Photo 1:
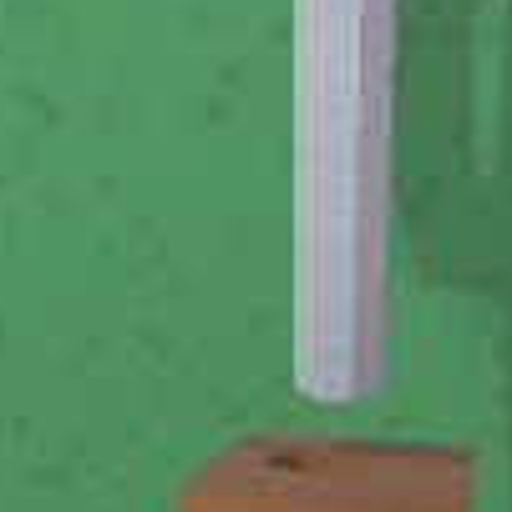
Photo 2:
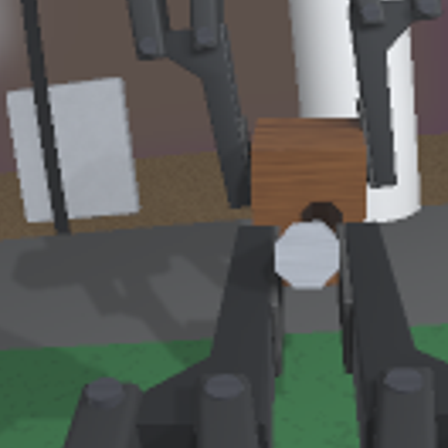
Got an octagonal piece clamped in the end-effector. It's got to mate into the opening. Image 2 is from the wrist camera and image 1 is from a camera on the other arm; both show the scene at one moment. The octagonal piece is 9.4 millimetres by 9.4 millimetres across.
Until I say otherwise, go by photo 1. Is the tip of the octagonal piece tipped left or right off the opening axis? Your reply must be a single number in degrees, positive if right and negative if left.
+2
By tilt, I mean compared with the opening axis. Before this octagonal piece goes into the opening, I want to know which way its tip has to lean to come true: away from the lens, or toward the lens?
Toward the lens
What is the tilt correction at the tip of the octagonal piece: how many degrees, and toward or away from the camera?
21° toward the camera
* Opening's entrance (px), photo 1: [315, 462]
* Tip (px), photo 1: [338, 381]
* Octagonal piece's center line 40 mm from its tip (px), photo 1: [345, 31]
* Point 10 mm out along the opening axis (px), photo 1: [318, 374]
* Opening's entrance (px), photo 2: [321, 221]
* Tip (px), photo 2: [313, 240]
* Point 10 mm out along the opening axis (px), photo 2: [322, 236]
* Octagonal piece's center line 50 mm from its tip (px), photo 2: [310, 248]
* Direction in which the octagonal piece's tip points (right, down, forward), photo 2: [0.00, -0.07, 1.00]
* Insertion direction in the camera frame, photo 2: [-0.02, -0.43, 0.90]
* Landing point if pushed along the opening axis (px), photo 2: [313, 226]
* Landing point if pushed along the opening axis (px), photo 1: [334, 461]
